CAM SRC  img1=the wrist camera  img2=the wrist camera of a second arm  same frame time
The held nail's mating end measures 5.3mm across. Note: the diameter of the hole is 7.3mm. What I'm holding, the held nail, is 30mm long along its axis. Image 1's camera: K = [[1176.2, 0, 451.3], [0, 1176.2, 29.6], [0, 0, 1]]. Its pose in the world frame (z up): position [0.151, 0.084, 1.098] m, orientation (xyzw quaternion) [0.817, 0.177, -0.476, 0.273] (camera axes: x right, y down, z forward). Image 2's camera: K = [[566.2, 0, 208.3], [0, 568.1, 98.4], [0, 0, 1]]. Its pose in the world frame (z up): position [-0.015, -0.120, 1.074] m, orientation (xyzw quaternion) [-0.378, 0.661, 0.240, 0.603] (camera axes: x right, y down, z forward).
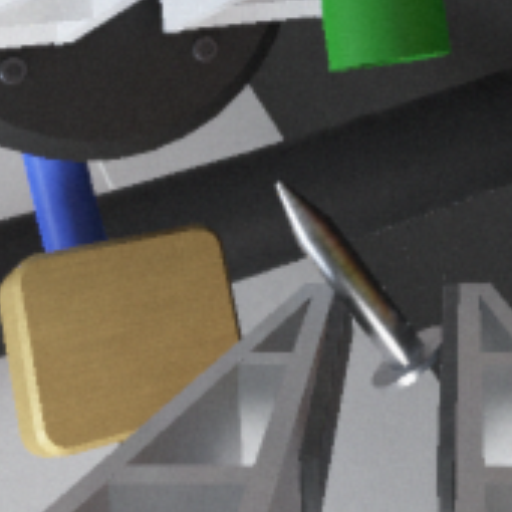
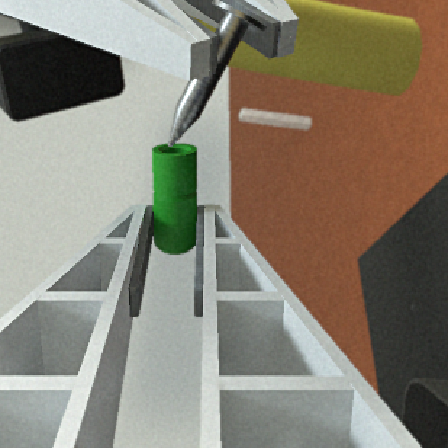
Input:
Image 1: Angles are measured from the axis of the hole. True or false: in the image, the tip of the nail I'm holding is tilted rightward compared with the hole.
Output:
False
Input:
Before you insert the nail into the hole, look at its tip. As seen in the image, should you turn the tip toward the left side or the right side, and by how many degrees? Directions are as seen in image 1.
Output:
The right side, 27.4 degrees
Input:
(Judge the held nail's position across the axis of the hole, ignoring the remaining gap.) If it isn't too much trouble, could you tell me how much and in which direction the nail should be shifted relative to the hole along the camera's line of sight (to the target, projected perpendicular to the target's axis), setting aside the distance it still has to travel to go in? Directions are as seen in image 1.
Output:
35.6 mm toward the camera
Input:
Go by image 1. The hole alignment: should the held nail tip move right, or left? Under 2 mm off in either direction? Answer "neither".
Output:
Right
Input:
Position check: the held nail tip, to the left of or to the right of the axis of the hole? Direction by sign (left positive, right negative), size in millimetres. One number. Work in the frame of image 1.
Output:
+14.5
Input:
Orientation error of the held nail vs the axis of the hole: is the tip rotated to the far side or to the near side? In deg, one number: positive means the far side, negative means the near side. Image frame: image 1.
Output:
-8.0
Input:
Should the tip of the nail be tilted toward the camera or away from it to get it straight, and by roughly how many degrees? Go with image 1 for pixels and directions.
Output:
Away from the camera, 8.0°
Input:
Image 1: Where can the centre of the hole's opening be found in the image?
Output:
(391, 61)
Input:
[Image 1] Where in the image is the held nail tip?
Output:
(278, 181)
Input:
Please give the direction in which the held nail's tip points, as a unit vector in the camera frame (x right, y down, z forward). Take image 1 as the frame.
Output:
[-0.57, -0.81, -0.12]
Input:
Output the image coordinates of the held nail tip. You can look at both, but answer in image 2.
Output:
(169, 146)
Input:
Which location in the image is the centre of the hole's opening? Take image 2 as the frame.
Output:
(174, 148)
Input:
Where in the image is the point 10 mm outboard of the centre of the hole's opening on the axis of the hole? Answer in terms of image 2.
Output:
(174, 112)
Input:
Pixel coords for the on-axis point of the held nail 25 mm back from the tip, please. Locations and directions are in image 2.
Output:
(228, 35)
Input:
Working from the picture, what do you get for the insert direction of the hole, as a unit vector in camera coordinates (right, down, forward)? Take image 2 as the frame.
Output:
[0.00, 0.98, 0.19]
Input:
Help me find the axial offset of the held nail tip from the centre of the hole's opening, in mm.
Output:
11.6 mm
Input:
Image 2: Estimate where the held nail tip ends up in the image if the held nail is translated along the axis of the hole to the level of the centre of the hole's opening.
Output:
(170, 201)
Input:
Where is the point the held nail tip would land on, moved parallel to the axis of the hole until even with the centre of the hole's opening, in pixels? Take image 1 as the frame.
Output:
(265, 91)
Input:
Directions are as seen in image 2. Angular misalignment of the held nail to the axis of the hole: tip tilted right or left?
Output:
Left
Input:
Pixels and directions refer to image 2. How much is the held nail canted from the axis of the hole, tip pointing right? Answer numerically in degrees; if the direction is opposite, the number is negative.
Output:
-28.3
